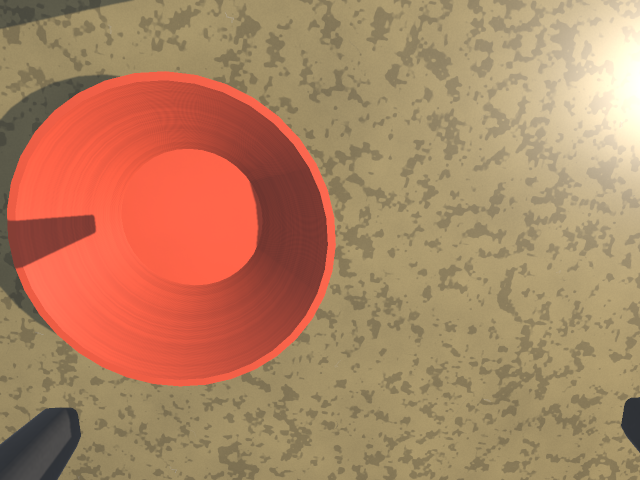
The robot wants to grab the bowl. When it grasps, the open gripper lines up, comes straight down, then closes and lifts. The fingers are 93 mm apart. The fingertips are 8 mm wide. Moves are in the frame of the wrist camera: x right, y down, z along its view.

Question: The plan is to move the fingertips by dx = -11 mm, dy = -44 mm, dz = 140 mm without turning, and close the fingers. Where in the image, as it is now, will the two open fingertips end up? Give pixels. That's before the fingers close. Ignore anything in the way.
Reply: (197, 209) and (416, 206)

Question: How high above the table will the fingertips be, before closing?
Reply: 49 mm

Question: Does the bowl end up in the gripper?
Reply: No.

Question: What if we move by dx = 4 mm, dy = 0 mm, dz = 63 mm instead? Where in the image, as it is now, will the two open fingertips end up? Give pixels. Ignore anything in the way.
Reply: (189, 350) and (514, 345)

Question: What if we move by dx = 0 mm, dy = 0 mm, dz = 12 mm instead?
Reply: (107, 403) and (588, 394)

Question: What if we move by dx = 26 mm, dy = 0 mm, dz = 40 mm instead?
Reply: (260, 368) and (639, 362)

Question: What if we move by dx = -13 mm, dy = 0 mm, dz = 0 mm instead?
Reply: (2, 424) and (547, 414)

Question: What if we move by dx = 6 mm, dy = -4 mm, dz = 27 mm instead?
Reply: (161, 366) and (583, 359)

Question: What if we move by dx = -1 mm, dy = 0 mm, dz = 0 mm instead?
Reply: (72, 426) and (615, 417)
